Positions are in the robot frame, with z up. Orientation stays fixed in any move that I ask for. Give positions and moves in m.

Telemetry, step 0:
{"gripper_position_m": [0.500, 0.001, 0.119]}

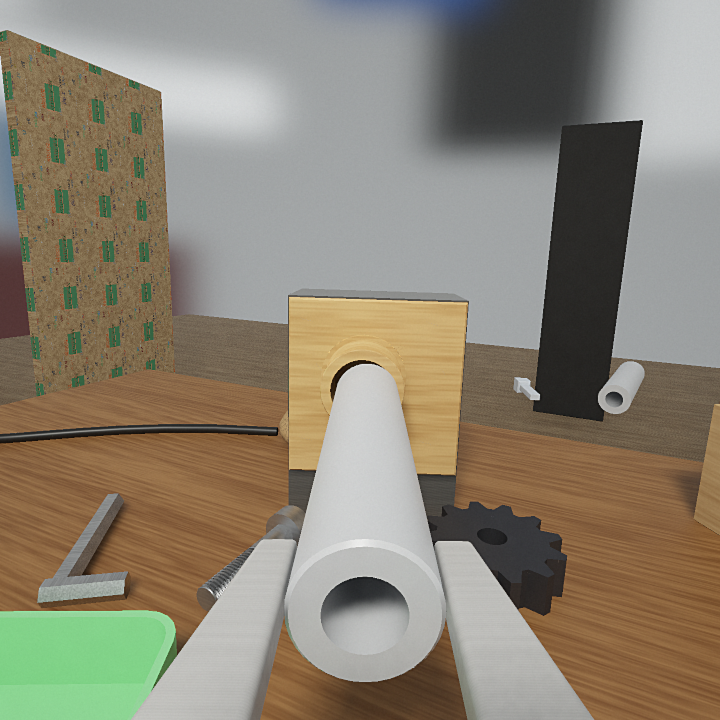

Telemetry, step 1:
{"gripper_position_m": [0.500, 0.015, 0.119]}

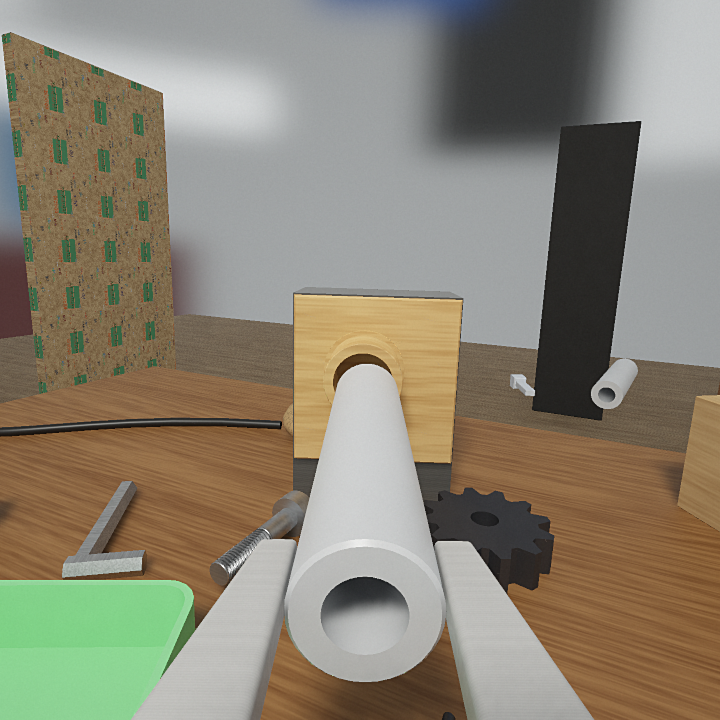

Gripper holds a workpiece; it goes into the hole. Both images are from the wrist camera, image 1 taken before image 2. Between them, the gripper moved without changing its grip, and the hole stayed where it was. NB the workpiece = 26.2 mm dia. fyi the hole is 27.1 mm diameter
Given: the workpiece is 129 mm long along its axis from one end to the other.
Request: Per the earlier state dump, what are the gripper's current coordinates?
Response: [0.500, 0.015, 0.119]
